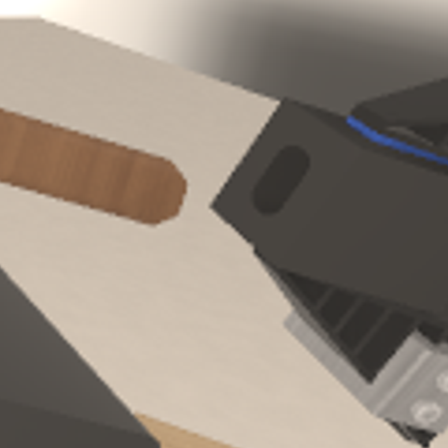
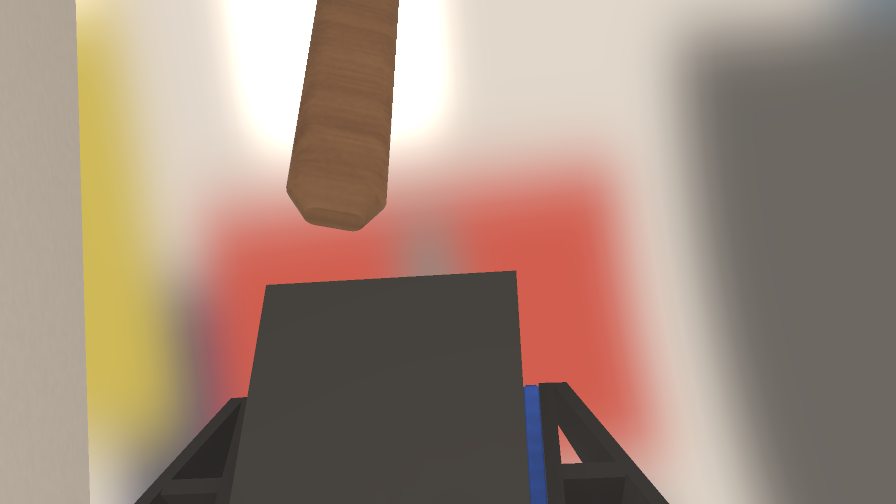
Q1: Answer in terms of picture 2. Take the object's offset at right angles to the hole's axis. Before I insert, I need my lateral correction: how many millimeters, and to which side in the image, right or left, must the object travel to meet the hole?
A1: 9.0 mm, right
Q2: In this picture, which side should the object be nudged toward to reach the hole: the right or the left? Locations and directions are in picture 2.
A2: It should be nudged toward the right.
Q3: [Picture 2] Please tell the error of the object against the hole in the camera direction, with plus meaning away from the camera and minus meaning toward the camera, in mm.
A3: +1.9 mm
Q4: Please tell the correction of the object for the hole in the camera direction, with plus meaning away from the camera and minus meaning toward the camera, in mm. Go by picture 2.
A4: -1.9 mm
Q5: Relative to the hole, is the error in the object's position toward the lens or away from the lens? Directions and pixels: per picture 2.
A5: Away from the lens
